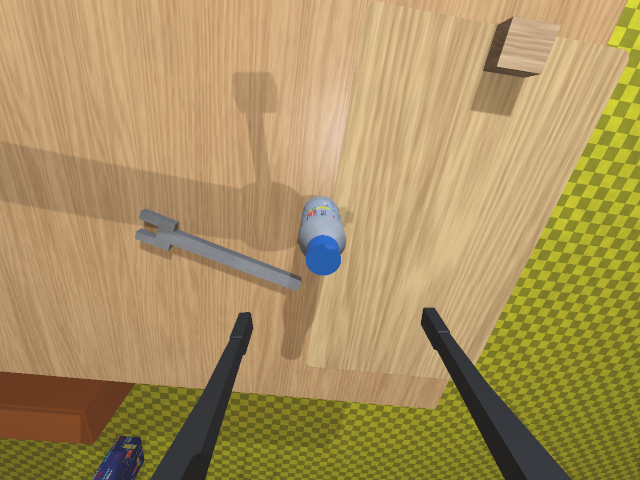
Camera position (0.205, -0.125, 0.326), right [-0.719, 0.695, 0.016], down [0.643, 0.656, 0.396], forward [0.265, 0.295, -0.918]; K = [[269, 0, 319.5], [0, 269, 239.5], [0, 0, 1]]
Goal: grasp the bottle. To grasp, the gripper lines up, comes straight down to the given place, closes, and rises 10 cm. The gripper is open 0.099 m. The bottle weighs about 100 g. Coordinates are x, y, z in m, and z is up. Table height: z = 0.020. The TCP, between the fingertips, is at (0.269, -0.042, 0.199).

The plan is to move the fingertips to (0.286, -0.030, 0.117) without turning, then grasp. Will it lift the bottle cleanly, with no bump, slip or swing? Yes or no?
No

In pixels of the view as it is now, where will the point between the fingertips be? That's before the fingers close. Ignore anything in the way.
(324, 275)

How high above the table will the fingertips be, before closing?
0.097 m
